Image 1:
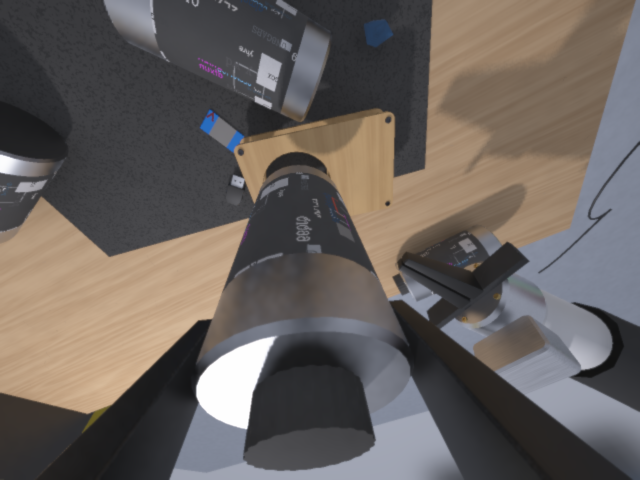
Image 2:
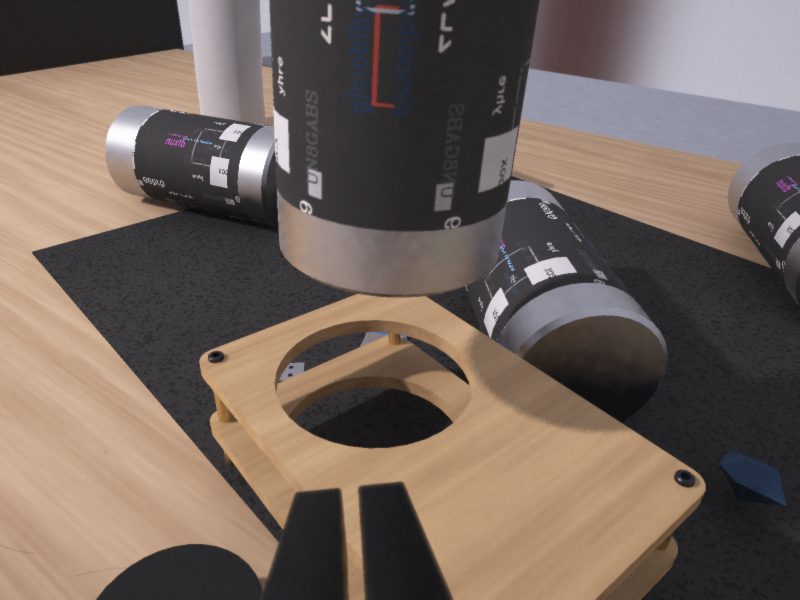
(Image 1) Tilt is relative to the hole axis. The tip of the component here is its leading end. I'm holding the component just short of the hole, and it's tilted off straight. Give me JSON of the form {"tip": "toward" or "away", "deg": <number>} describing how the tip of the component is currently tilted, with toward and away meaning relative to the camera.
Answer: {"tip": "away", "deg": 2}

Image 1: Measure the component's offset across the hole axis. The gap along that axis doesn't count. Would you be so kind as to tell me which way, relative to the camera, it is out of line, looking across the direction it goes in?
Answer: Toward the camera
